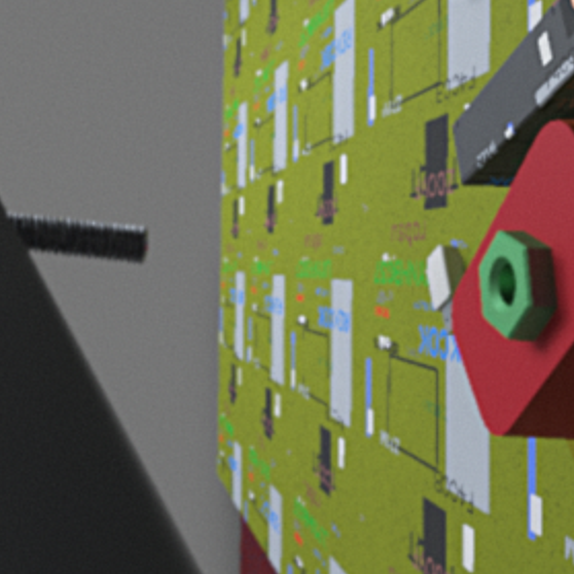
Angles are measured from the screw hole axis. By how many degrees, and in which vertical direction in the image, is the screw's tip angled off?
5° down
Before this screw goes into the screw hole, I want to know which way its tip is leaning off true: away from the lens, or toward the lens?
Away from the lens
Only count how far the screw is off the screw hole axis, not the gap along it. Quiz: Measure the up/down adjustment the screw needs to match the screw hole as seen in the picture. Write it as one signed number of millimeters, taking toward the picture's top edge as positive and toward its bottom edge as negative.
-4.4 mm
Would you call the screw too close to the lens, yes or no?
Yes
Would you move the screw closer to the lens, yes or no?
No
